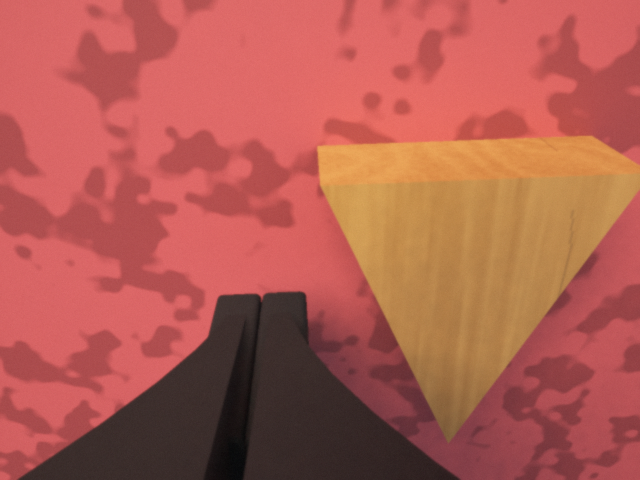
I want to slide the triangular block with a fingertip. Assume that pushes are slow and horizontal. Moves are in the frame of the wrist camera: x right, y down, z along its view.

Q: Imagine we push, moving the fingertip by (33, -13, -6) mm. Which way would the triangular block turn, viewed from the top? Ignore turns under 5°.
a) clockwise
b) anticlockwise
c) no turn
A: a

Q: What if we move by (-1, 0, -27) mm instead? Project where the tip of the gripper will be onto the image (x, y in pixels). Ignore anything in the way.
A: (232, 347)

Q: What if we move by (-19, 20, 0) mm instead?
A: (158, 428)

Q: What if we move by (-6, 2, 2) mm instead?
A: (234, 324)
